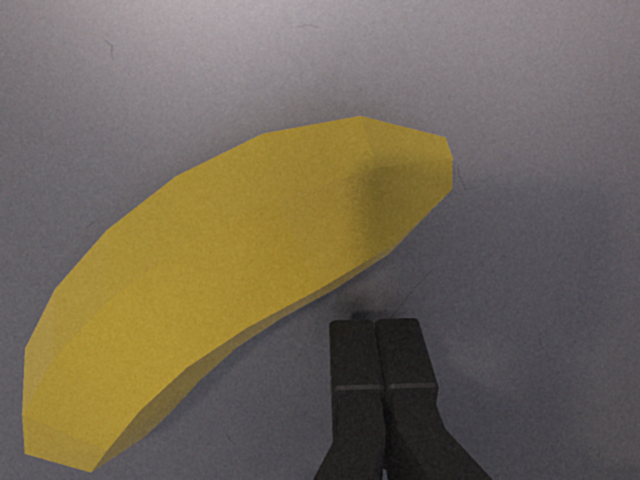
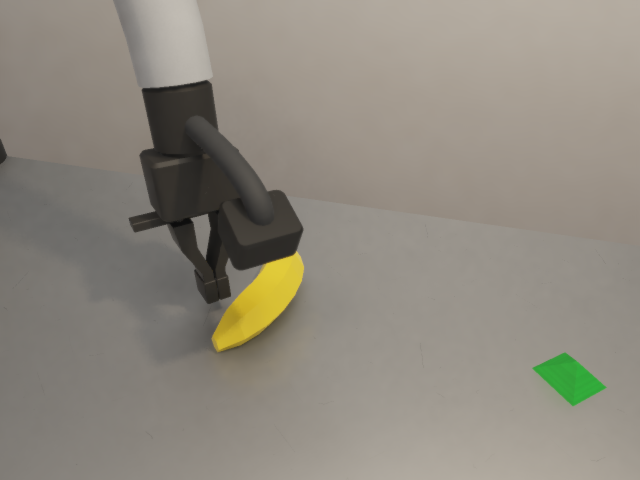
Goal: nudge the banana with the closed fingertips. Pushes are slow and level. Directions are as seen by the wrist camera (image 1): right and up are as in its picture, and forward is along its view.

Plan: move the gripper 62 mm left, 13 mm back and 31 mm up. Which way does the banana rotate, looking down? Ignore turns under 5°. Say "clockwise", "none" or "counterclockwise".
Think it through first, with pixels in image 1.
The push goes from (372, 360) to (53, 212).
In image 1, it goes mostly left.
The center of mass is at (190, 301).
The push's line passes above the center of mass.
Pushing left, above the center of mass, turns it counterclockwise.
Answer: counterclockwise

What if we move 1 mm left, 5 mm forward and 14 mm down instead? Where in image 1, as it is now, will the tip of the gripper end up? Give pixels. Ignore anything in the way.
(364, 418)
